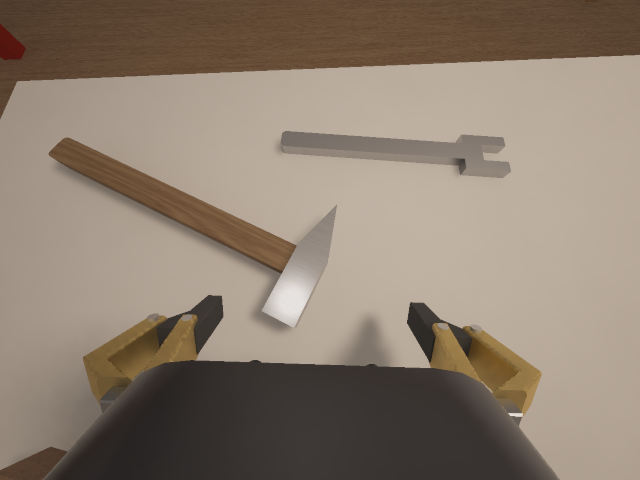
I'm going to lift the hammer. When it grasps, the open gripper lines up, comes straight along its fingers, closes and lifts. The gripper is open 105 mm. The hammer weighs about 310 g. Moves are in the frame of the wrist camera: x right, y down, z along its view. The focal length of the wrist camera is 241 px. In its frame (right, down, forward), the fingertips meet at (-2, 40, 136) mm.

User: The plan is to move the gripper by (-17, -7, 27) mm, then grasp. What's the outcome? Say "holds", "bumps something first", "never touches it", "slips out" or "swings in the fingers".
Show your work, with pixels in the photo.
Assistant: Open fingertips: (213, 284) and (368, 289)
Their height above the table: 10 mm
Way in: clear.
The fingers overlap it by 20 mm from their tips.
Width at the pads: 33 mm
Once gripped, the pads press on it head-on.
Weight: about 310 g
Center of mass: (284, 261)
The pads can hold that.
Answer: holds
